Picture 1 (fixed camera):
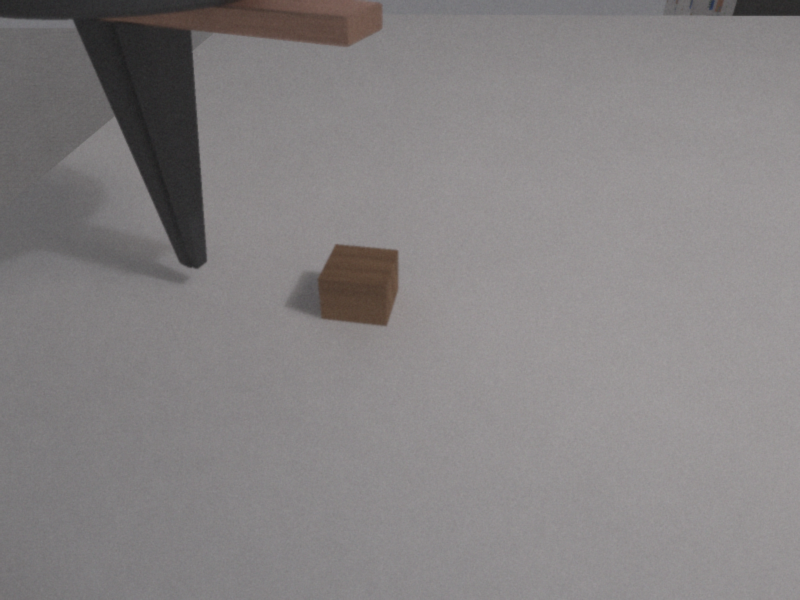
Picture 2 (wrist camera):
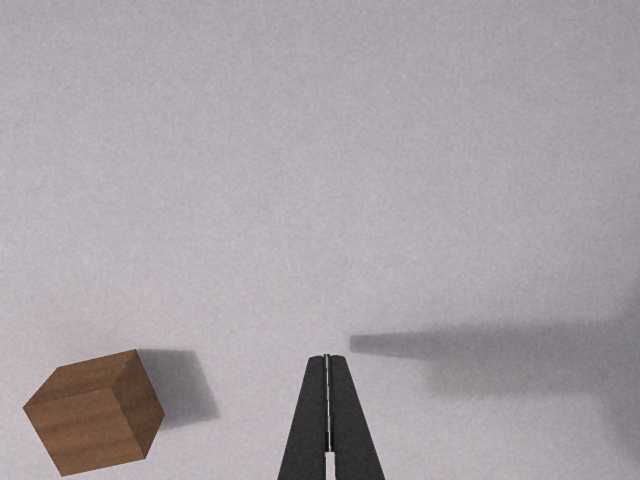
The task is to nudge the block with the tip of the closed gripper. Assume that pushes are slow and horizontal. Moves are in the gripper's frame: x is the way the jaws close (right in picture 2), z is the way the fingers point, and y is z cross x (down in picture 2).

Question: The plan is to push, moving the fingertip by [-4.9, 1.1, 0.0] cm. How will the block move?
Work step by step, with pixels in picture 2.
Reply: The push goes from [327, 362] to [127, 406].
In picture 2, it goes mostly left.
The center of mass is at [99, 411].
The push's line passes through the center of mass.
Pushing left, through the center of mass, slides it with almost no turn.
Answer: It slides along with almost no turn.
